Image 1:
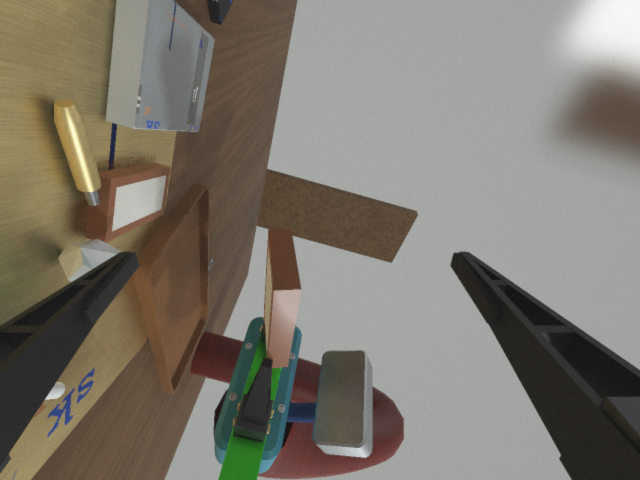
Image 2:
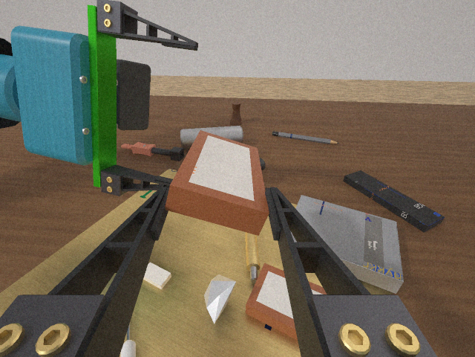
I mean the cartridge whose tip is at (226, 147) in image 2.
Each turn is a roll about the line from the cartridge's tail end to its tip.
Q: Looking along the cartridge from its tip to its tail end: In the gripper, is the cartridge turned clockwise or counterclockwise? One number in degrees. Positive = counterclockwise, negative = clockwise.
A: 17
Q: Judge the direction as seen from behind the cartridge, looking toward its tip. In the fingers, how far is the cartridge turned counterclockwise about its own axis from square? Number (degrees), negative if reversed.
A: -17
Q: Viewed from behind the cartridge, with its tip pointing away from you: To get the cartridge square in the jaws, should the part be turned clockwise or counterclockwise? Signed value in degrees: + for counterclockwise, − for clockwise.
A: 17
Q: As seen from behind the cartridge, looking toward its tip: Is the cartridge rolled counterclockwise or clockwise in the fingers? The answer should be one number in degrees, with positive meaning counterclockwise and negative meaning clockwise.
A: -17
